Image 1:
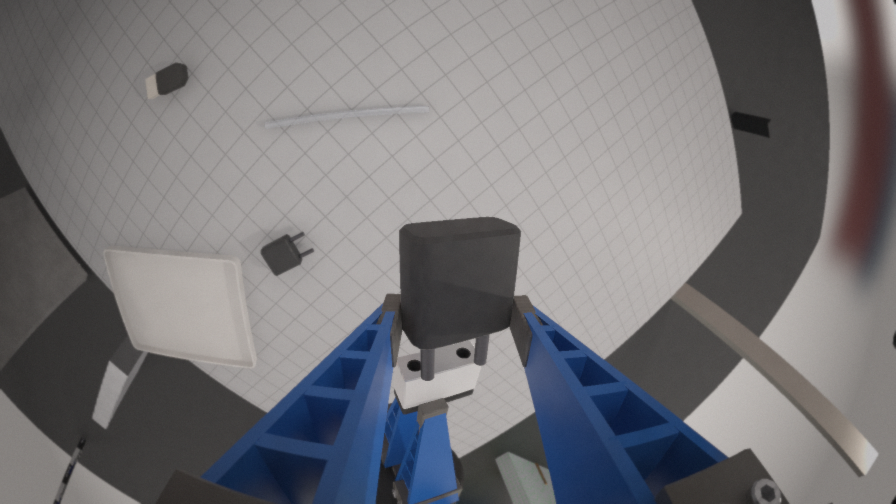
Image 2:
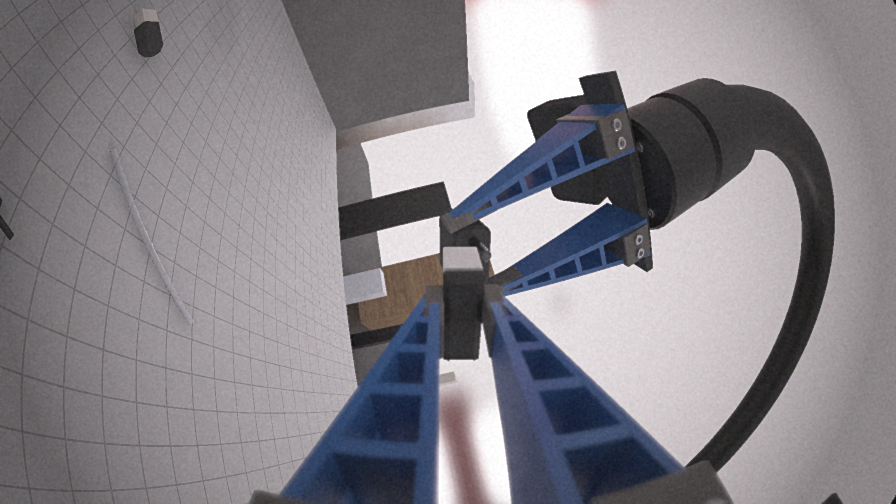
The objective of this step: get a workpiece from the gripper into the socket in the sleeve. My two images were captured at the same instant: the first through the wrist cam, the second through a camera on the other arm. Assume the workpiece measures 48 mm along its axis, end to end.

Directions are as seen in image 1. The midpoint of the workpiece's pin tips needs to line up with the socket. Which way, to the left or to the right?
left
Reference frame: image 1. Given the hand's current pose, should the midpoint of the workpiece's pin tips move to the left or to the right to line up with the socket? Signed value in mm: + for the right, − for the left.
-5.6
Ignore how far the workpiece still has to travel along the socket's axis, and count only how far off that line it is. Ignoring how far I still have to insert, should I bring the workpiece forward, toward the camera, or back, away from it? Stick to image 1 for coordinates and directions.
I should bring it back.
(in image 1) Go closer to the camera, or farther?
Farther.
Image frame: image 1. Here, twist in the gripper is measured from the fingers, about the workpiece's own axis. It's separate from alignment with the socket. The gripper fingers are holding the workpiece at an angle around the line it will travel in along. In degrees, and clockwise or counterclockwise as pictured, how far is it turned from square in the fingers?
24 degrees, counterclockwise
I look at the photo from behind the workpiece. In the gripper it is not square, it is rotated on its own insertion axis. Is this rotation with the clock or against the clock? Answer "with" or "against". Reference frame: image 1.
against
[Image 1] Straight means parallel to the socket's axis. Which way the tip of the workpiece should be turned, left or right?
It should be turned to the left.
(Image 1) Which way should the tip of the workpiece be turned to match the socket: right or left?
Left
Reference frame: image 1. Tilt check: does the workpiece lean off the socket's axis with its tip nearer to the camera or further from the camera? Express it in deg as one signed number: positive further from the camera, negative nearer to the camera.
-9
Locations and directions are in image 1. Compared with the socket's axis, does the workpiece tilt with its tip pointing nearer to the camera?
yes
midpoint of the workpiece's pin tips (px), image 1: (454, 370)
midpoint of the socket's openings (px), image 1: (439, 359)
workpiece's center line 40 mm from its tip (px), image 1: (460, 254)
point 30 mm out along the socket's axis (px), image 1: (450, 293)
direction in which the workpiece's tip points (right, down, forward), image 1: [-0.02, 0.94, 0.33]
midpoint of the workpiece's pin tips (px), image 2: (485, 280)
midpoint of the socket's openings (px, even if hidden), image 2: (458, 286)
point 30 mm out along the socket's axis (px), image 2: (455, 255)
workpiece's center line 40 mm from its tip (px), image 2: (458, 243)
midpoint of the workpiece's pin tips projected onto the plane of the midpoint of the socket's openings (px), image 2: (487, 286)
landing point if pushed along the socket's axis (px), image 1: (452, 380)
